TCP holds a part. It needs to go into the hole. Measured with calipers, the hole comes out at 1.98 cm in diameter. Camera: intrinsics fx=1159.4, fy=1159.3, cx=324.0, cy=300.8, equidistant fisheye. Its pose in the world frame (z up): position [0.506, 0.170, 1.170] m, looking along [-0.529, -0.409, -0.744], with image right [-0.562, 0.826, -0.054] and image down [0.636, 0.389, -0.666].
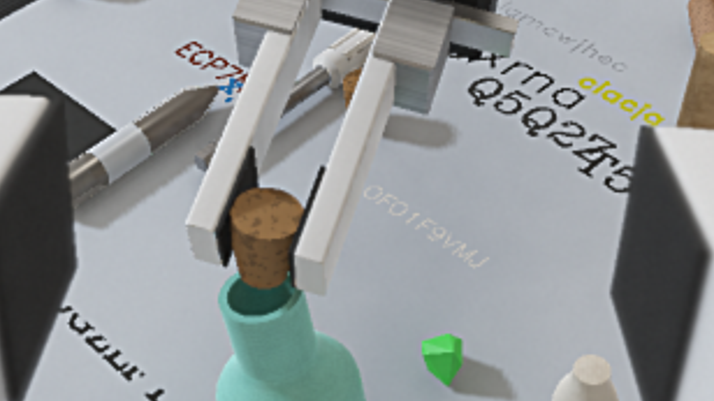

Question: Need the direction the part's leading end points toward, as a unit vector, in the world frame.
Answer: [0.07, -0.13, -0.99]
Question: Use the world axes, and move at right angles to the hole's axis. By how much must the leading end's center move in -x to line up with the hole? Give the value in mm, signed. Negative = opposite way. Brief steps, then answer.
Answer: Move right ≈ -2.6 mm, along [-0.74, 0.67, 0.10]
Move away from the camera ≈ -3.2 mm, along [-0.67, -0.73, -0.10]
x: -2.6 × -0.74 + -3.2 × -0.67 = 4.1 mm
Final answer: -4.1
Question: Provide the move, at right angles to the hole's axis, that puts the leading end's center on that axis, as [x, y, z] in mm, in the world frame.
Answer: [4.1, 0.6, 0.1]
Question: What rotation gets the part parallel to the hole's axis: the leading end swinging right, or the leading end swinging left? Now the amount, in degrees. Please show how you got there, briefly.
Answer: Leading end at (263,269)
20 mm back along its center line: (267,220)
If it were straight, that would be at (248,216)
The difference has a component of 16.8 px right
At about 3.65 px/mm, that's 16.8 / 3.65 = 4.6 mm
Its tail end leans asin(4.6 / 20) = 13° that way, so its leading end points left
Final answer: right, 13°
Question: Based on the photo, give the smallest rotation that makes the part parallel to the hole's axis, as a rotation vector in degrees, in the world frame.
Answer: [15, 4, 1]
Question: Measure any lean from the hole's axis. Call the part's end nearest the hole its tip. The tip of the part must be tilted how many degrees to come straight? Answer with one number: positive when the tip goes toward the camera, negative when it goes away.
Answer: +9°
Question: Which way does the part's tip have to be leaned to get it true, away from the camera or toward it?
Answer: Toward
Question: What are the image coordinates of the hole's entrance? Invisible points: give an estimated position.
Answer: (260,292)
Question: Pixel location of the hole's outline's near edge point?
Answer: (266,314)
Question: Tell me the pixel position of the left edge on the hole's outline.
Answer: (227,301)
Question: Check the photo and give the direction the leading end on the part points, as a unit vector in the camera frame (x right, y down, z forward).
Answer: [-0.09, 0.65, 0.75]
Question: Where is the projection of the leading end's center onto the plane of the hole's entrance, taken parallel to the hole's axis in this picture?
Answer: (266,282)
